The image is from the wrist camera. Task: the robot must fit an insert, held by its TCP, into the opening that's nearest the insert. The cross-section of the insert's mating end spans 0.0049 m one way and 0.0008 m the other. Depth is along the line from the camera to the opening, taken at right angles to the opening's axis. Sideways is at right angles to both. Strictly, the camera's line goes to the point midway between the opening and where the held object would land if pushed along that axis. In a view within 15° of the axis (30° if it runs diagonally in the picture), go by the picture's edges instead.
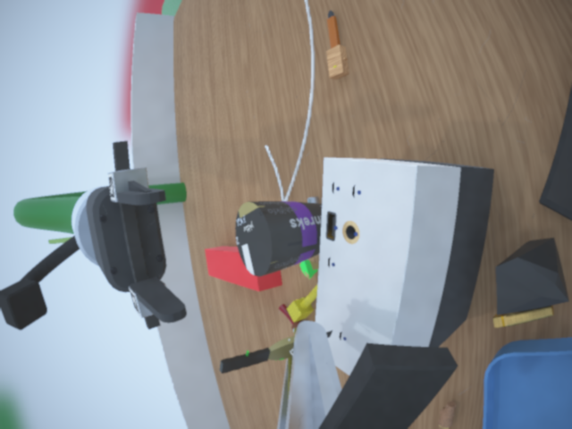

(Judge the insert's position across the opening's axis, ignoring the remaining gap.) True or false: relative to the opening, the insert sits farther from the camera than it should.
False
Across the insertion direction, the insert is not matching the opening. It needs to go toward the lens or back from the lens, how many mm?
Back from the lens, 4.0 mm.
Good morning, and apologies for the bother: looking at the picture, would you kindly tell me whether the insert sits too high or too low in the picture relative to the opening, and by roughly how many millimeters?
Too high, by 3.3 mm
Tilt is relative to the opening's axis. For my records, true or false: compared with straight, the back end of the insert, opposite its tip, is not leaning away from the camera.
True
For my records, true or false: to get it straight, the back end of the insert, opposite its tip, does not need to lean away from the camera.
False
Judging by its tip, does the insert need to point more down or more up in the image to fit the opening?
up
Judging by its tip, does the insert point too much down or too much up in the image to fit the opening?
down
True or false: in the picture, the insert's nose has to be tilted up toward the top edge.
True
